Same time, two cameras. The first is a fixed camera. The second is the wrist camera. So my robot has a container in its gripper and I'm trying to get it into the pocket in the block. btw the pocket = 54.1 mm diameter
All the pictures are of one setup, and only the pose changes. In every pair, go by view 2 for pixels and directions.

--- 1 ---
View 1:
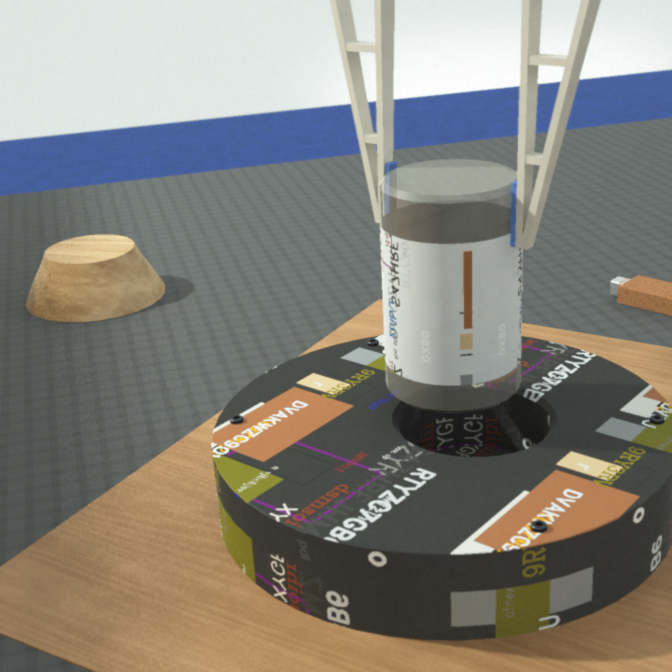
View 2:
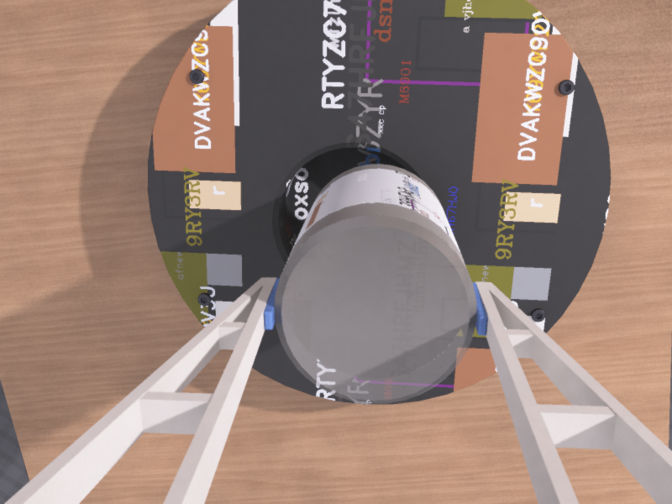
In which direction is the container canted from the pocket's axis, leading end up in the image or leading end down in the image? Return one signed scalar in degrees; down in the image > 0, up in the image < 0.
0
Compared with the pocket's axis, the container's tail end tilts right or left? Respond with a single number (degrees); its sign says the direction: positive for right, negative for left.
0
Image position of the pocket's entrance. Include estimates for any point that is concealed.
(352, 223)

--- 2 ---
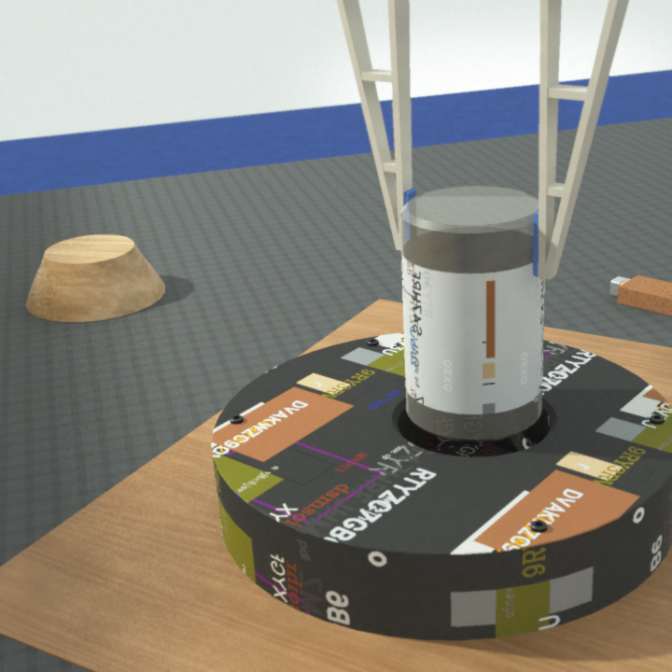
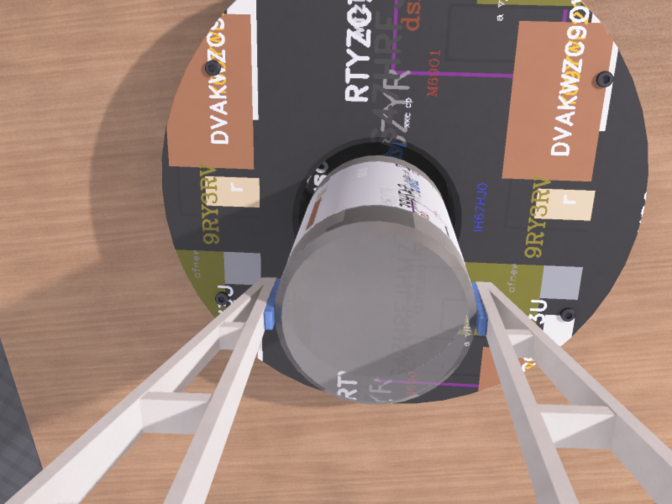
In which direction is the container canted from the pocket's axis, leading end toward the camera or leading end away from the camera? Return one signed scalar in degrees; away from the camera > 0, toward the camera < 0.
0
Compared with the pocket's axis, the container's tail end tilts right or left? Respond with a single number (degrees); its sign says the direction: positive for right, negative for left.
0
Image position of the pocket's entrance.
(376, 221)

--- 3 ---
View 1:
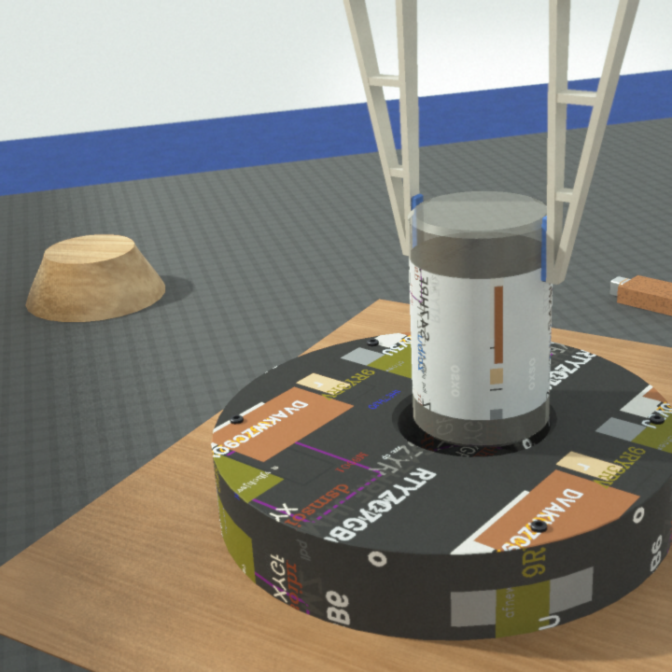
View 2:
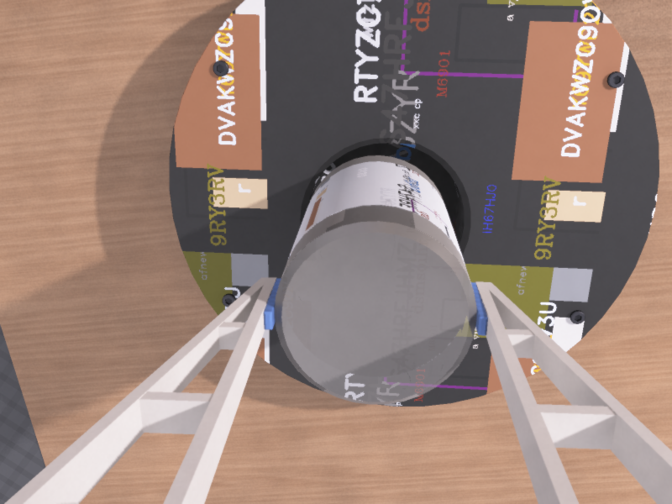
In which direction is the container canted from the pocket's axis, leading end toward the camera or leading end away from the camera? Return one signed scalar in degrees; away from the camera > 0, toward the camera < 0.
0
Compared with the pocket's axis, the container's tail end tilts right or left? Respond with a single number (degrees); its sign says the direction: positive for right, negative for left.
0
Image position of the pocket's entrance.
(384, 223)

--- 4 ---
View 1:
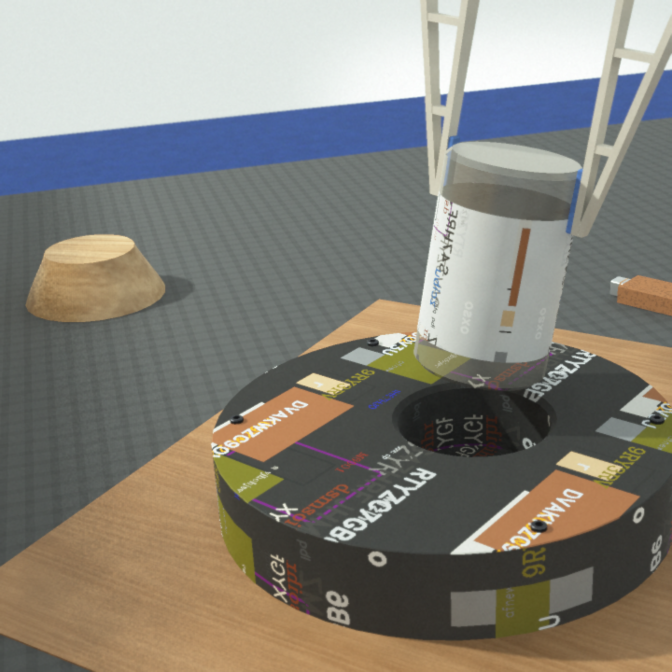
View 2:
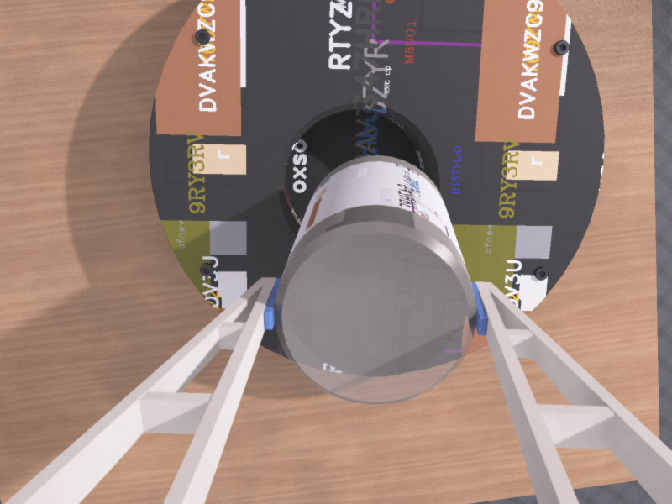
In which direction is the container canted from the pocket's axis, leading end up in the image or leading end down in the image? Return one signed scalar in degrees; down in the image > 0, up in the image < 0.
-8
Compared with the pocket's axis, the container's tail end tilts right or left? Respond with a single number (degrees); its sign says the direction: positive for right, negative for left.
-6
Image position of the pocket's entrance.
(359, 186)
